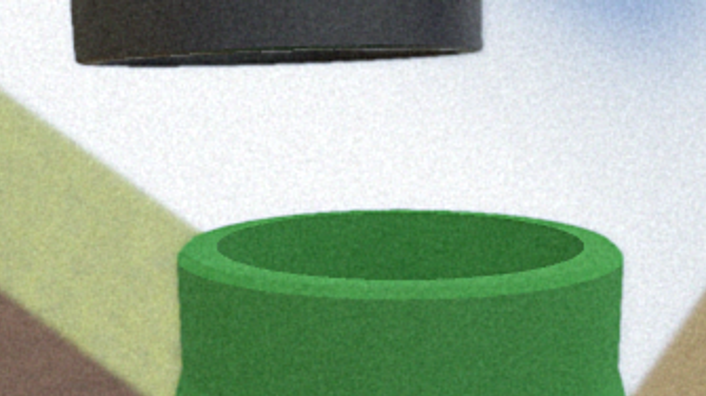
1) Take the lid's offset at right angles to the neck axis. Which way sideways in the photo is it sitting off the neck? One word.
left

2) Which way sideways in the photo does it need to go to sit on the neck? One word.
right

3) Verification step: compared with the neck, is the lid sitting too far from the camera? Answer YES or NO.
YES

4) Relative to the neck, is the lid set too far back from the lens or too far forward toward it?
Too far back from the lens, 43.5 mm.

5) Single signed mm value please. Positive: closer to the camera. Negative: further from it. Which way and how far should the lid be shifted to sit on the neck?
43.5

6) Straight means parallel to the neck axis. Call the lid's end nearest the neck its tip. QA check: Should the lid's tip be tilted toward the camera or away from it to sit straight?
The tip should be tilted 7° away from the camera.

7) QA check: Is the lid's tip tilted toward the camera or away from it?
The tip is tilted 7° toward the camera.

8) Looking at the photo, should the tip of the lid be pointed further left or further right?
It should be pointed further left.

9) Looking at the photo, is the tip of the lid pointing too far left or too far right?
It's pointing too far right.
